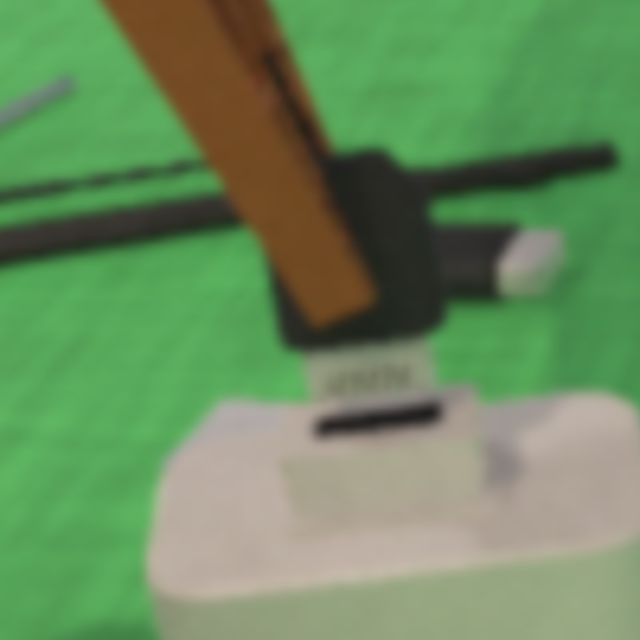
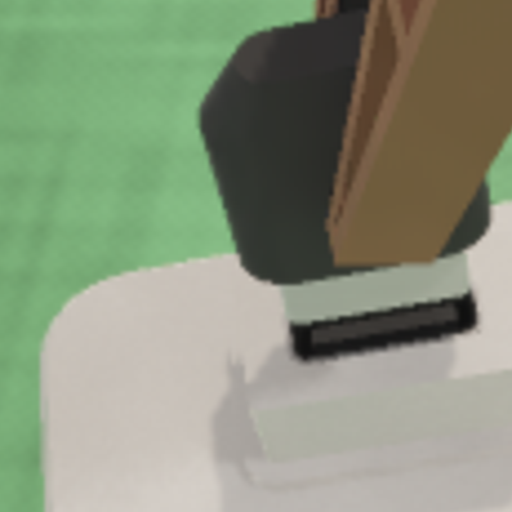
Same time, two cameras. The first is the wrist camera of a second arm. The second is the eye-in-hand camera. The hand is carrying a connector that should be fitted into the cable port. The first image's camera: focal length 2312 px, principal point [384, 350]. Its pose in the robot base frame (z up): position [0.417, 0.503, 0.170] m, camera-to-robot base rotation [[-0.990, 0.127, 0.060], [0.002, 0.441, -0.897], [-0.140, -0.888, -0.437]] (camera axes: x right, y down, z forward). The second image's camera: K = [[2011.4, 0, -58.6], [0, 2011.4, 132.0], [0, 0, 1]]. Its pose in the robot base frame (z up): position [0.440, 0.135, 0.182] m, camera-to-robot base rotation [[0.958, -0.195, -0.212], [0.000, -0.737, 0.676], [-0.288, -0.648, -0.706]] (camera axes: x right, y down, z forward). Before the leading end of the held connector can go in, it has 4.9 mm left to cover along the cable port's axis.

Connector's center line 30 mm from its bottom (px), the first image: [336, 166]
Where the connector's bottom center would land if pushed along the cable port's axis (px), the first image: [378, 420]
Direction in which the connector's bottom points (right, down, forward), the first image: [0.14, 0.89, 0.44]
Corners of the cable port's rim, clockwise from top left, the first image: [315, 417], [441, 401], [443, 423], [314, 439]
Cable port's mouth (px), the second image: [382, 319]
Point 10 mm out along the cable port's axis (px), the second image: [366, 251]
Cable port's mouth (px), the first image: [378, 420]
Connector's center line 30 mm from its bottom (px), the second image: [322, 52]
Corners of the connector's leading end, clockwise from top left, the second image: [280, 277], [462, 244], [474, 295], [288, 327]
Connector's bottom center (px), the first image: [372, 386]
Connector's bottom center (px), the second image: [375, 286]
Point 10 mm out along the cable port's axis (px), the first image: [367, 350]
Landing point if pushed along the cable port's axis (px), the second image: [383, 319]
